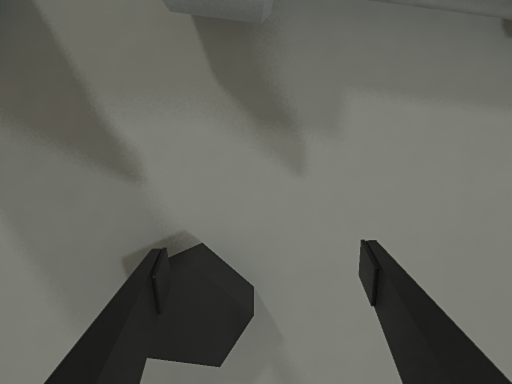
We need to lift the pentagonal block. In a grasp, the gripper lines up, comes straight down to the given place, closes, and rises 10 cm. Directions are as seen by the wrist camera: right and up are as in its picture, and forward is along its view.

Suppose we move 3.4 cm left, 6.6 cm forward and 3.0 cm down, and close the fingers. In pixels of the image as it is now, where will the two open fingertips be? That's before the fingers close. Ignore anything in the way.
(130, 299) and (260, 294)

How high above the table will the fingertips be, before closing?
0.2 cm

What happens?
It's held firmly, and lifts cleanly.

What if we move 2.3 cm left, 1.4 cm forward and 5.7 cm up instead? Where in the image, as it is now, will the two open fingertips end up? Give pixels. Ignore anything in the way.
(118, 112) and (291, 105)

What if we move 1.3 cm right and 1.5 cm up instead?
(205, 221) and (395, 214)

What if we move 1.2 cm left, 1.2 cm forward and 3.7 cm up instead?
(143, 161) and (319, 154)
